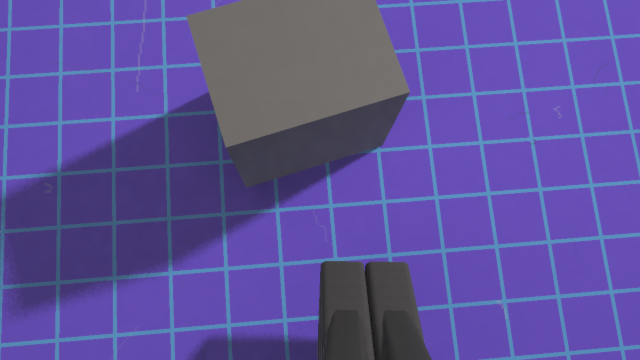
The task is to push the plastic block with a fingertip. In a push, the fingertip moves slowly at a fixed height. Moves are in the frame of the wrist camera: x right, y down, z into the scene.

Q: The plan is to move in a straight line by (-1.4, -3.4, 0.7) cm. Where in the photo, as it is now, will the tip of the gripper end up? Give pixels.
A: (280, 111)

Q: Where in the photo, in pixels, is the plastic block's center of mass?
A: (298, 89)

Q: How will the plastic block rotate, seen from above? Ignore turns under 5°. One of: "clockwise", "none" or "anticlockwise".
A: clockwise
